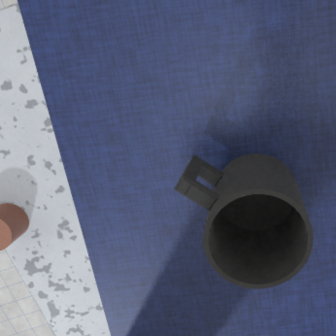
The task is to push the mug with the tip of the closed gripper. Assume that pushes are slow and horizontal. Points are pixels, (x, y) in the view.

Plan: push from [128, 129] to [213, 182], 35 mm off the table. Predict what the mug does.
It slides along with almost no turn.
